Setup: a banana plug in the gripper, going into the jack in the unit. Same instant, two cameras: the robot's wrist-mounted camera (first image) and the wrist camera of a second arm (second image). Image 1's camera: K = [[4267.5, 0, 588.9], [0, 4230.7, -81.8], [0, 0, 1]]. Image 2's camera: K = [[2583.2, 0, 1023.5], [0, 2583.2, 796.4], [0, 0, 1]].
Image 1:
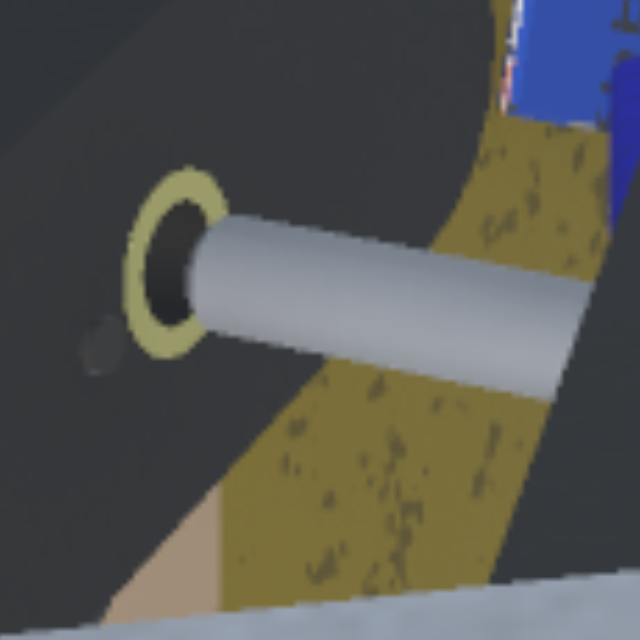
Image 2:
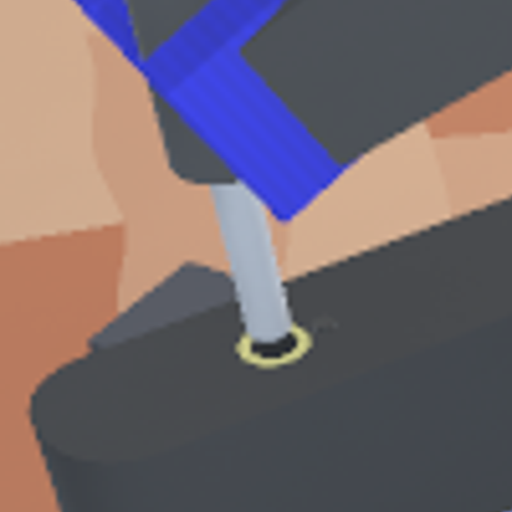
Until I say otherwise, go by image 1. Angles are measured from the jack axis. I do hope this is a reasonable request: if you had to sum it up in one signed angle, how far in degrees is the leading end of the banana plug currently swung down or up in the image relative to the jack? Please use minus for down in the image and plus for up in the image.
+2°

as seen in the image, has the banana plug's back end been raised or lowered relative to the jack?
it's been lowered.

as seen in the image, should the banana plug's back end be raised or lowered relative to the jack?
it should be raised.
